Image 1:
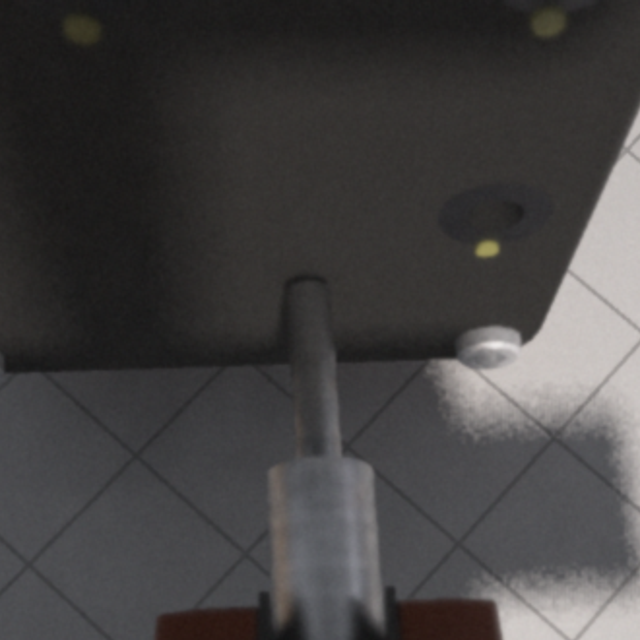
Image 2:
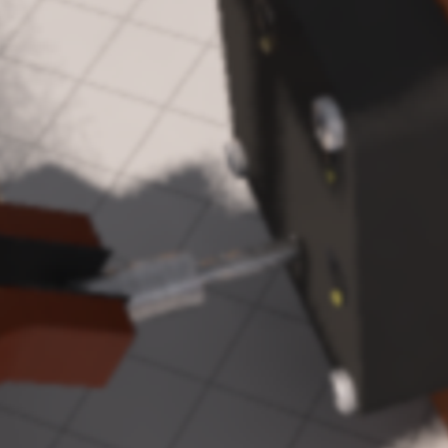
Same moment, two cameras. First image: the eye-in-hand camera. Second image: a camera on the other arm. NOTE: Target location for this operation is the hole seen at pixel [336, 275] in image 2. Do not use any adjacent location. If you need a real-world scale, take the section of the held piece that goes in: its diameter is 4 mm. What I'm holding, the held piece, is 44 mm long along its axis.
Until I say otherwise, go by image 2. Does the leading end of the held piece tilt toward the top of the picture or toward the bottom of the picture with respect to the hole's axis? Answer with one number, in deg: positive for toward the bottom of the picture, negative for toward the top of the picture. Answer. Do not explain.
1

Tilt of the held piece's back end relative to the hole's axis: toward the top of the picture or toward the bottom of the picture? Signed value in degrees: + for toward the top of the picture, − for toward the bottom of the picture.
1

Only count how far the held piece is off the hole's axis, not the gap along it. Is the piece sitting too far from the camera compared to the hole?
Yes

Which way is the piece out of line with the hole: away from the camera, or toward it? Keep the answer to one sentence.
It is out of line away from the camera.

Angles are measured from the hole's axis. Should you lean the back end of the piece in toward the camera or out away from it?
away

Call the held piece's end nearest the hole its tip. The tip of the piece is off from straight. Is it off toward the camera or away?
away
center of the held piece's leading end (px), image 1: (308, 286)
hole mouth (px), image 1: (495, 215)
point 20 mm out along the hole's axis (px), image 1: (512, 450)
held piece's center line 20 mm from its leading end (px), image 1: (320, 496)
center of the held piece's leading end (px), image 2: (300, 246)
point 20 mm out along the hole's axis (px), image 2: (211, 313)
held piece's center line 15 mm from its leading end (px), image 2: (212, 272)
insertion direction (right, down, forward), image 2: [0.94, -0.31, 0.18]
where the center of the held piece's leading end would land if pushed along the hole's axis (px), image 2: (305, 245)
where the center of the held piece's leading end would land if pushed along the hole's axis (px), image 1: (307, 278)
